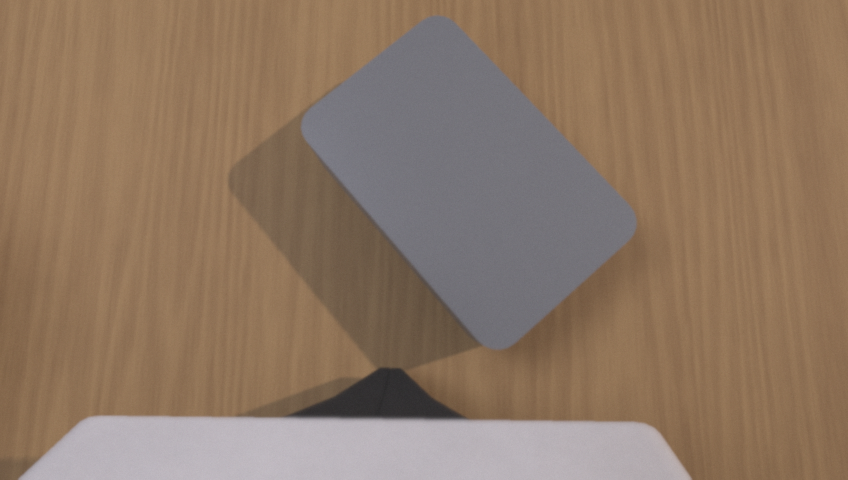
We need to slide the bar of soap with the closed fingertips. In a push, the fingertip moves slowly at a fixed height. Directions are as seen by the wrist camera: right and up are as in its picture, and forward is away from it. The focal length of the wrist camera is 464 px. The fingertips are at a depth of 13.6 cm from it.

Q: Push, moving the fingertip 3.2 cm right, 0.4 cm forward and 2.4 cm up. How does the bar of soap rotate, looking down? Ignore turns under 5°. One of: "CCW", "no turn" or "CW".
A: CCW

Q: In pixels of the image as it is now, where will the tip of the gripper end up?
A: (497, 294)

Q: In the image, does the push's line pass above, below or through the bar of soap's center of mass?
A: Below it

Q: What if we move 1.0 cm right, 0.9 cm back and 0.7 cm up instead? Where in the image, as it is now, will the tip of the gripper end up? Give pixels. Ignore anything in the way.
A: (423, 364)
